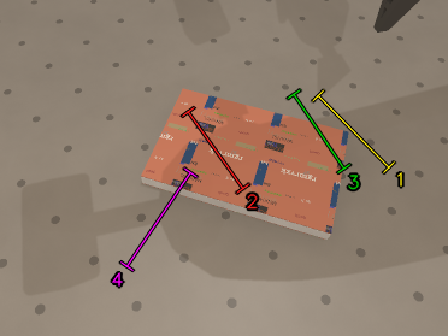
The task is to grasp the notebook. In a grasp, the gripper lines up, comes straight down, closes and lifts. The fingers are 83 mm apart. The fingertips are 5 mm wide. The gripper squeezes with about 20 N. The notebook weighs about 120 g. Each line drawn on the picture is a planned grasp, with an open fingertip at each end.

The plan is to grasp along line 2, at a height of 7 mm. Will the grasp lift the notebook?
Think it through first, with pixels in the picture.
Open fingertips: (188, 111) and (243, 188)
Way in: a finger hits the notebook at (183, 106).
Answer: No
